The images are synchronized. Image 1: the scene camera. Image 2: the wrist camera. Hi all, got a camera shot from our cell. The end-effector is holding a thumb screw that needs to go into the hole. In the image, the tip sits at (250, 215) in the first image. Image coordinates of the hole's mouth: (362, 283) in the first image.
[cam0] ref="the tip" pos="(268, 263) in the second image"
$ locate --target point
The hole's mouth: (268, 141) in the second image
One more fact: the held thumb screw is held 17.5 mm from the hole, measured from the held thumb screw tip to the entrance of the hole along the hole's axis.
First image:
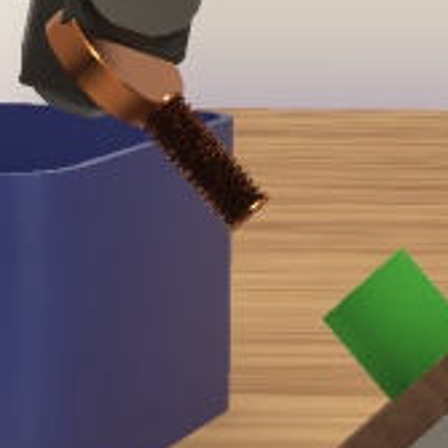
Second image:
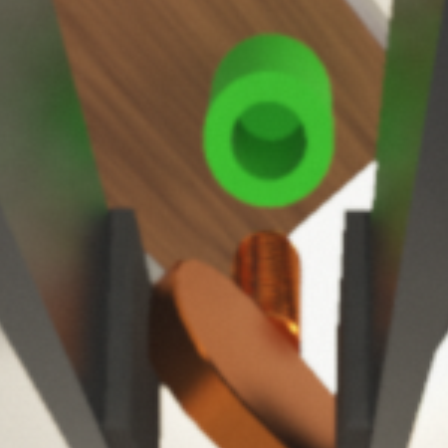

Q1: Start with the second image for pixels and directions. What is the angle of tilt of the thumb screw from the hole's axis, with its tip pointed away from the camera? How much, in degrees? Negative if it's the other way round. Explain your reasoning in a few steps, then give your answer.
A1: If it were straight, the thumb screw would be seen about 24° from end-on
It's seen about 24° from end-on
Its tail end leans 24 - 24 = 0°
Answer: 0

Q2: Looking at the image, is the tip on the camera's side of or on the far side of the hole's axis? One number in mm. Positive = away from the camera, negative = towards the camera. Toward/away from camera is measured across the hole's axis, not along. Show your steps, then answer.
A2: The second image: tip at (268, 263), hole at (268, 141)
The first image: tip at (250, 215), hole at (362, 283)
Let g be the gap along the axis, d the offset away from the second image's camera, and s the offset to the right in the second image
s ≈ 0.6 mm
In the second image it looks 12.2 mm out along the axis: 0.32 g + 0.95 d - 0.01 s = 12.2
In the first image it looks 17.6 mm out along the axis: 1.0 g + 0.01 d + 0.02 s = 17.6
Solving: g = 17.5 mm, d = 6.9 mm
Answer: 6.9

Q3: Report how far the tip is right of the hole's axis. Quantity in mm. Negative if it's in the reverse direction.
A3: 0.6

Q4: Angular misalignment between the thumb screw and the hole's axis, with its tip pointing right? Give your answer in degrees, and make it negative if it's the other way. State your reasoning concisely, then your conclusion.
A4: Tip at (268, 263)
30 mm back along its center line: (262, 400)
If it were straight, that would be at (262, 400)
The difference has a component of 0.0 px right
At about 10.82 px/mm, that's 0.0 / 10.82 = 0.0 mm
Its tail end leans asin(0.0 / 30) = 0° that way
Answer: 0
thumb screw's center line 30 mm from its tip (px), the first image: (114, 55)
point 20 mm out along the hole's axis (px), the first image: (271, 176)
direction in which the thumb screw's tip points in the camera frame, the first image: [0.66, 0.74, -0.13]
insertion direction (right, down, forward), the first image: [0.66, 0.74, -0.13]
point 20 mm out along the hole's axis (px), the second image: (265, 207)
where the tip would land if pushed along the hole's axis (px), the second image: (270, 202)
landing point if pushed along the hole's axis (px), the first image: (330, 310)
